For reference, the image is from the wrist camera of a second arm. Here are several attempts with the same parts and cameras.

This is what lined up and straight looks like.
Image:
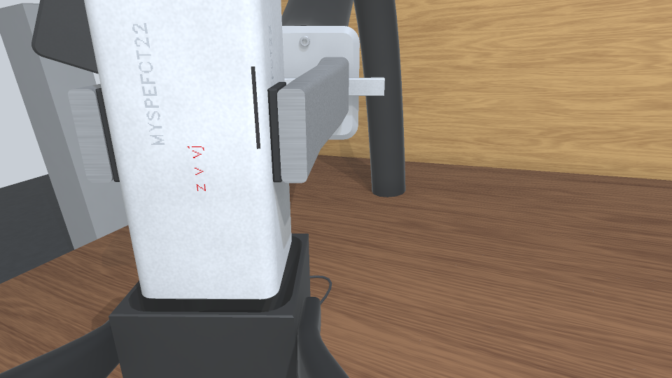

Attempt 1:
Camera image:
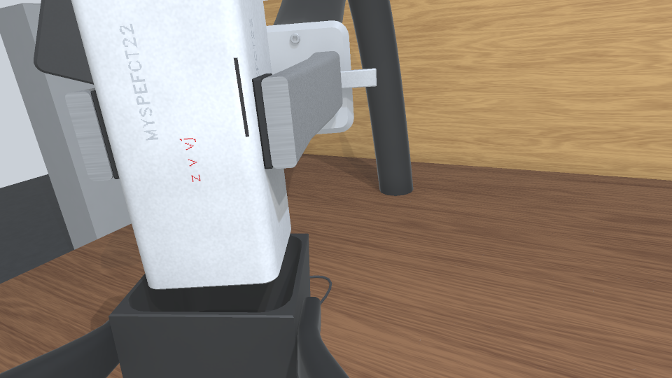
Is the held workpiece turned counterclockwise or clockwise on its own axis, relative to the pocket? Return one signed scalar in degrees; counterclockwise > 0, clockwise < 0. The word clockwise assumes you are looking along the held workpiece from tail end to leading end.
0.0

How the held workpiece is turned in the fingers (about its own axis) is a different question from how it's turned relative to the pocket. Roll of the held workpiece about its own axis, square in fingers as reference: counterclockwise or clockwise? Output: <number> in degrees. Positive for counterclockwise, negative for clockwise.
0.0

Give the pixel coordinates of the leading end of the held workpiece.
(227, 254)

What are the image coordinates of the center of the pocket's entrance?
(226, 266)

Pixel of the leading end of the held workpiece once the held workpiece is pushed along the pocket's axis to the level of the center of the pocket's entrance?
(228, 258)

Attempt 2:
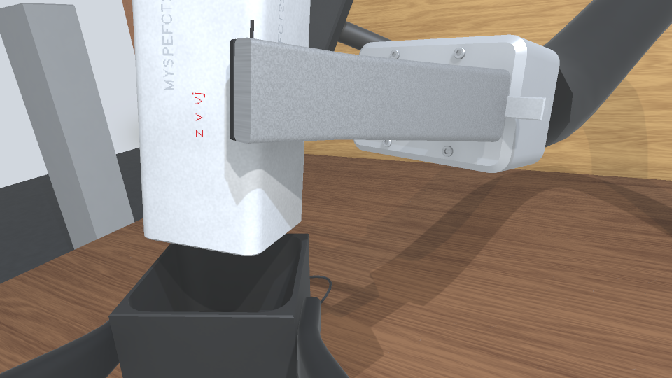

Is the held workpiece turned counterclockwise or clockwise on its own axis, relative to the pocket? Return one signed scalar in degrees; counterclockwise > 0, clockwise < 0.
-15.3

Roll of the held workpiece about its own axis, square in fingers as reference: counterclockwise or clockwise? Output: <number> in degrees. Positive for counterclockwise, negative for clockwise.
27.7

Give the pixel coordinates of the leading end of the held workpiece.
(229, 228)

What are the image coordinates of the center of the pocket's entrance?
(226, 266)

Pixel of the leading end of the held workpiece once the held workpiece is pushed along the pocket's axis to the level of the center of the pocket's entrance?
(232, 253)

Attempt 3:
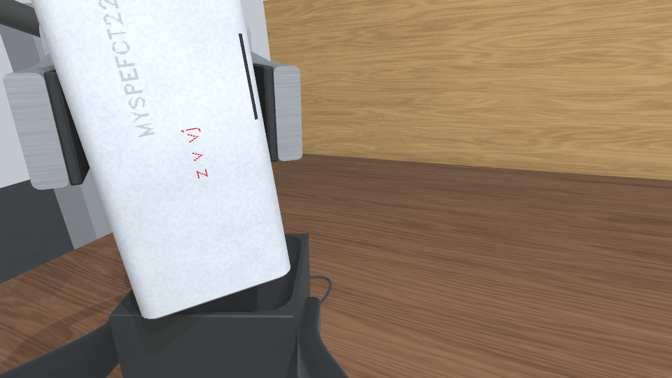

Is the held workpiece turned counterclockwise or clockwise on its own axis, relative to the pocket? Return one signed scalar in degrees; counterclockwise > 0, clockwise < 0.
24.5

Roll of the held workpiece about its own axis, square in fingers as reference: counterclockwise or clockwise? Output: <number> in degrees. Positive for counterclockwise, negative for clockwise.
-0.1

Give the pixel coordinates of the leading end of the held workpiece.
(213, 264)

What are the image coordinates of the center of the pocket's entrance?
(226, 266)

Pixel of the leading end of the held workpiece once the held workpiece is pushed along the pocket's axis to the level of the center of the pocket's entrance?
(215, 281)

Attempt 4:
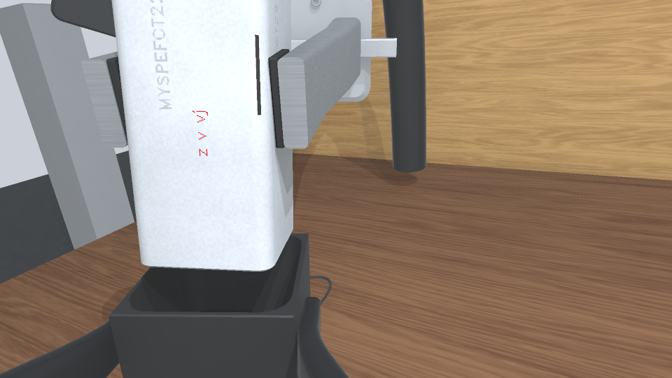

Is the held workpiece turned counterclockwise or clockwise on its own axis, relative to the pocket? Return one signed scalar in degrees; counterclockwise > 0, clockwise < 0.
-3.2

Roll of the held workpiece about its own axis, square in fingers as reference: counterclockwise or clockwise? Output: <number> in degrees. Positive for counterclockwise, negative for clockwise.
0.1

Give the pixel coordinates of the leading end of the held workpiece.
(226, 244)

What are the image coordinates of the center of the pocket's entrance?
(226, 266)

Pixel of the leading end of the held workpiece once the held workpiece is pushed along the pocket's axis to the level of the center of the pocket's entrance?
(227, 261)

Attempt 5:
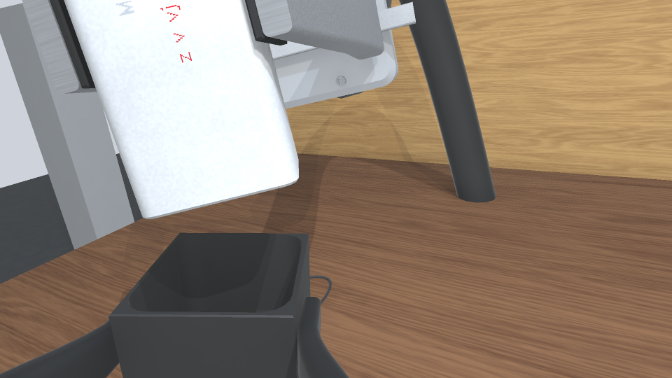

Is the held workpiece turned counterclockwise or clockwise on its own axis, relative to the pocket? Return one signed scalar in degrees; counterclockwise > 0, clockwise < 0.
7.1

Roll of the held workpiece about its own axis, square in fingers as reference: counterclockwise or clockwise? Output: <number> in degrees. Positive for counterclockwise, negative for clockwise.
15.7

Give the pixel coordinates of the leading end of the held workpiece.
(232, 185)

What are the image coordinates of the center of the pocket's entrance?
(226, 266)

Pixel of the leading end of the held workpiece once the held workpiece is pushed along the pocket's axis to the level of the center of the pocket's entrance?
(240, 276)

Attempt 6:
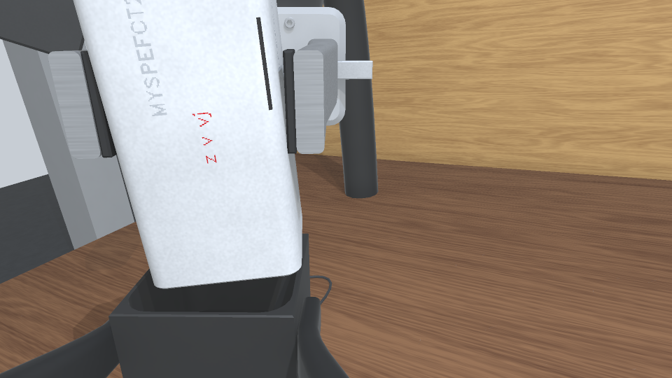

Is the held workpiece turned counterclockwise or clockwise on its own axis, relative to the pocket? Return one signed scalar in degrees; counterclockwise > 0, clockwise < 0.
5.0

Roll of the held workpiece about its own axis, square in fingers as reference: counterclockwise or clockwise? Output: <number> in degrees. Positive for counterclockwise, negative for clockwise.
0.0

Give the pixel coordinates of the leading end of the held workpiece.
(237, 246)

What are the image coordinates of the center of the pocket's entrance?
(226, 266)

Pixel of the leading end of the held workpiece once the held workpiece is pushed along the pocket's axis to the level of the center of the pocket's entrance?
(240, 275)

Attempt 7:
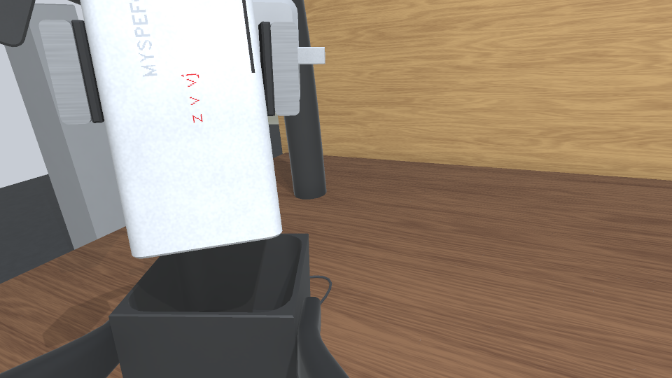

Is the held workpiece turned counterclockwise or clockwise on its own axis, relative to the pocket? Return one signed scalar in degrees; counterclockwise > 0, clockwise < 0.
13.4

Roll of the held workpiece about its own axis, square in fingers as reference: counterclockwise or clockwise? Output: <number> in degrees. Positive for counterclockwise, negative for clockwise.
-0.3

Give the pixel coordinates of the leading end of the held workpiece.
(214, 229)

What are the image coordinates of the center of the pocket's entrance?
(226, 266)

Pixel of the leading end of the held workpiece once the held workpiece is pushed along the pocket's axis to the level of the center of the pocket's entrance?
(219, 270)
